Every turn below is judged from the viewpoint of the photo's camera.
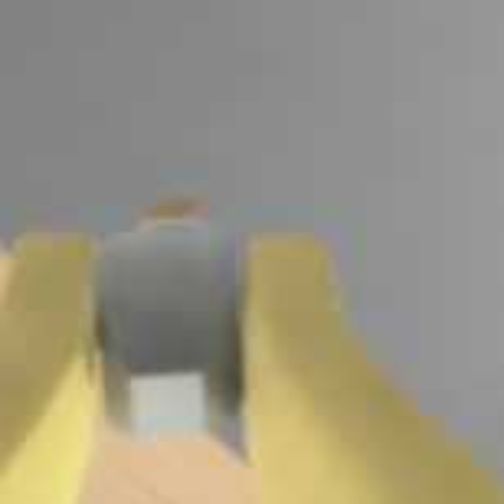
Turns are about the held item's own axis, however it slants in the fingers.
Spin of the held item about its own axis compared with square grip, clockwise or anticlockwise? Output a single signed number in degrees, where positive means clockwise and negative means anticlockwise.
-5.4
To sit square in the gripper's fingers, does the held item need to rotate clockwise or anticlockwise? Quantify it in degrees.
5.4° clockwise
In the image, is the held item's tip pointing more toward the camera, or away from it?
away
